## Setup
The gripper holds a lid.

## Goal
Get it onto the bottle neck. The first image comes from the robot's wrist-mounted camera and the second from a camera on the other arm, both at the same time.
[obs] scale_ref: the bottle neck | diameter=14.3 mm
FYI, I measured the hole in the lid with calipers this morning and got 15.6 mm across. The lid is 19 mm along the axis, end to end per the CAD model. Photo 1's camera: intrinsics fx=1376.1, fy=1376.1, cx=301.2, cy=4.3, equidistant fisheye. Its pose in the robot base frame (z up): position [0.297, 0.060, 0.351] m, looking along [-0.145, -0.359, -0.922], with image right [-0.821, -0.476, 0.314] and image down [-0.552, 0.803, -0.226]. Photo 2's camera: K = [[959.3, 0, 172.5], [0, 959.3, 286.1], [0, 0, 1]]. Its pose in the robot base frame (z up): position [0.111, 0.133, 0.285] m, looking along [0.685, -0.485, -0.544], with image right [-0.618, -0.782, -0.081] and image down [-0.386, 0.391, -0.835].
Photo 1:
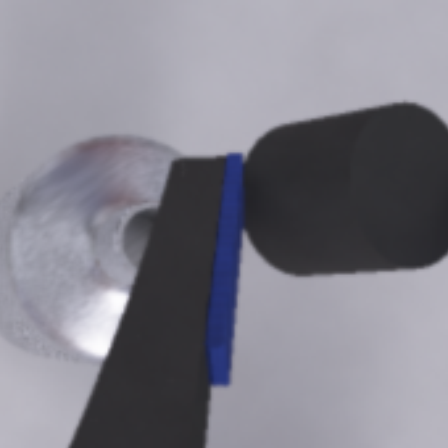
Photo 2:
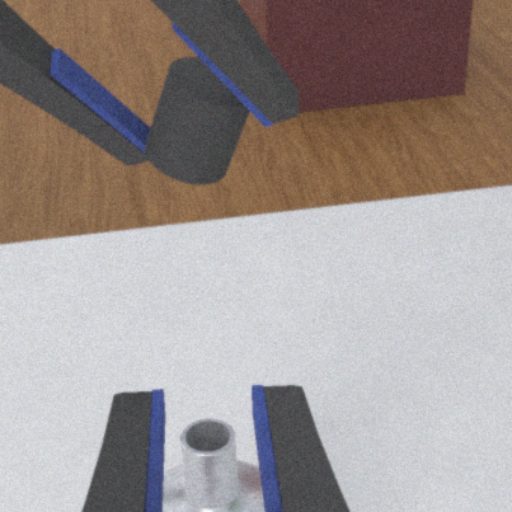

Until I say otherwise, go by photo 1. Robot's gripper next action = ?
Swing the lid's rear end 22° to the left, pivoting on its leading end. Then slide it straight on.
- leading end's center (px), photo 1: [297, 199]
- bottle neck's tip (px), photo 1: [154, 240]
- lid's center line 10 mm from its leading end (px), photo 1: [354, 192]
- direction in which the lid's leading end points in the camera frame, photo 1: [-0.64, 0.19, 0.74]
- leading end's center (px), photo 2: [185, 159]
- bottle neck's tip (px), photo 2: [207, 436]
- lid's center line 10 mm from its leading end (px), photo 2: [199, 120]
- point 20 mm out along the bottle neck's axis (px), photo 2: [202, 375]
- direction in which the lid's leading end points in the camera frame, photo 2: [-0.27, 0.73, 0.63]
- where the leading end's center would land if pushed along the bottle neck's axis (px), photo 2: [208, 436]
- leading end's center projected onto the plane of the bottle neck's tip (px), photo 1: [155, 241]
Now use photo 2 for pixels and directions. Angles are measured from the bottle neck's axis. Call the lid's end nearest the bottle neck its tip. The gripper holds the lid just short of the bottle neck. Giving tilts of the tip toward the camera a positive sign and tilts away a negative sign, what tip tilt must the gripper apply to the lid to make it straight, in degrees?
+9°
